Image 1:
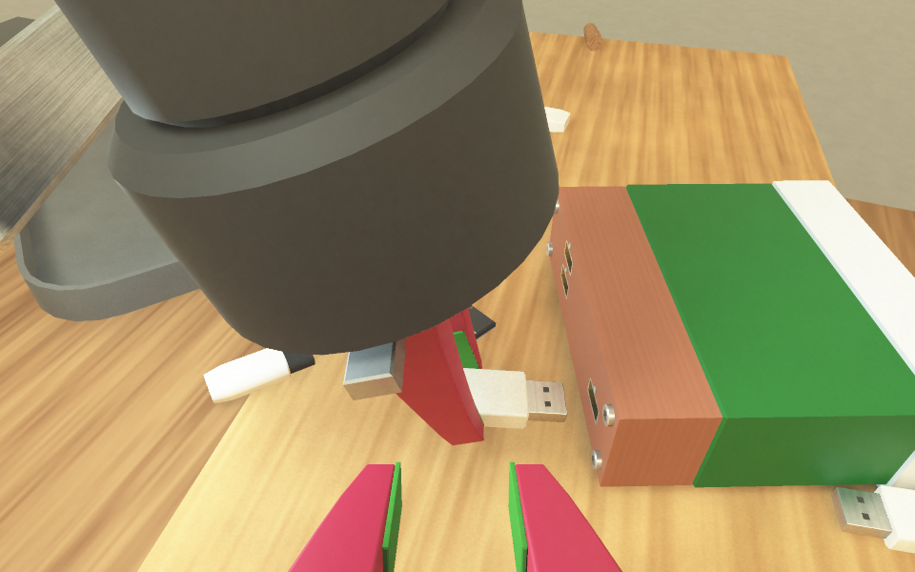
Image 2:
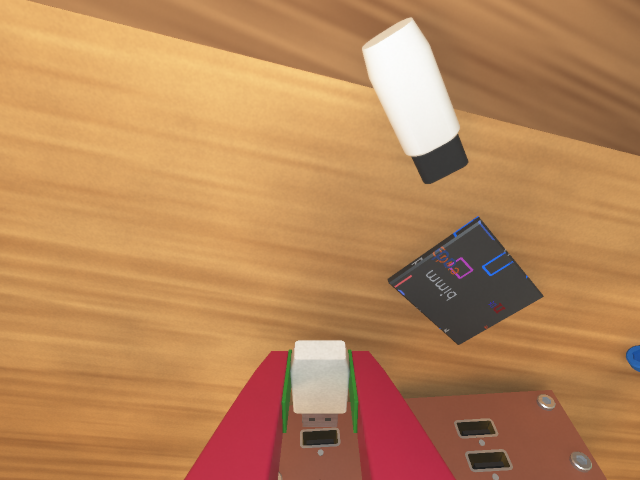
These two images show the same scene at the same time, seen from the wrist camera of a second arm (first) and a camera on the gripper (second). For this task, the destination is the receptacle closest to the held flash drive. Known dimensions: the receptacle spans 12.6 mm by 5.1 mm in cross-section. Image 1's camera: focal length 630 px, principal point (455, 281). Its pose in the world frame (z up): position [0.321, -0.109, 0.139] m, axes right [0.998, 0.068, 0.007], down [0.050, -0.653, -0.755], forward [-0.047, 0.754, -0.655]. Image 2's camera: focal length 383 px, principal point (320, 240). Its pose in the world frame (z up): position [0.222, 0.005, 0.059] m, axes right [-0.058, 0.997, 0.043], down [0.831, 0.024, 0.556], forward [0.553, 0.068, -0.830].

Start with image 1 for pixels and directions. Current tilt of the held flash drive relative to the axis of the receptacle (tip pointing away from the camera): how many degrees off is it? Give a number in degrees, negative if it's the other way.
3
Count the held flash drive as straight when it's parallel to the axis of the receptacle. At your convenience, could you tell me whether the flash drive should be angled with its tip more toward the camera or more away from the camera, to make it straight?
Toward
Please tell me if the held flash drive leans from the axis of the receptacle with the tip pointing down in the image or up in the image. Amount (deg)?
Down, 4 degrees
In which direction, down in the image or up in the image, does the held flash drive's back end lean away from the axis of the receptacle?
Up
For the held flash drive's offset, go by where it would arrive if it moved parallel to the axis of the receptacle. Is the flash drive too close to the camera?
No.
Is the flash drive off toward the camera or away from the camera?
away from the camera
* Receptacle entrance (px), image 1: (593, 400)
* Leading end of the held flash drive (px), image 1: (563, 402)
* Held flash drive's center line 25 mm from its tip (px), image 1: (483, 397)
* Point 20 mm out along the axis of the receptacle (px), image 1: (528, 401)
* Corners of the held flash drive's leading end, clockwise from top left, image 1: (563, 382), (567, 414), (564, 422), (560, 390)
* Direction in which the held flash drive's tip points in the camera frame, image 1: [1.00, 0.07, 0.05]
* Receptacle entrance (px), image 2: (319, 437)
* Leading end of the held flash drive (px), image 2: (320, 421)
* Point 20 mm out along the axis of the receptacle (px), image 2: (317, 404)
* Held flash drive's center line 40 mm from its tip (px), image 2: (320, 351)
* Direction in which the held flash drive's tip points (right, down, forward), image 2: [0.00, 0.78, 0.62]
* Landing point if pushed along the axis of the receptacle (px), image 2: (320, 435)
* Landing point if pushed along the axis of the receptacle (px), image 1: (592, 401)
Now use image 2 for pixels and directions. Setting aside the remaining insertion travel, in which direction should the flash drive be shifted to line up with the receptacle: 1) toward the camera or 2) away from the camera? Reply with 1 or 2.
1
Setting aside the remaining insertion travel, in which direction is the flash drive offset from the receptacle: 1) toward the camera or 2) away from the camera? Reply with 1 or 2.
2
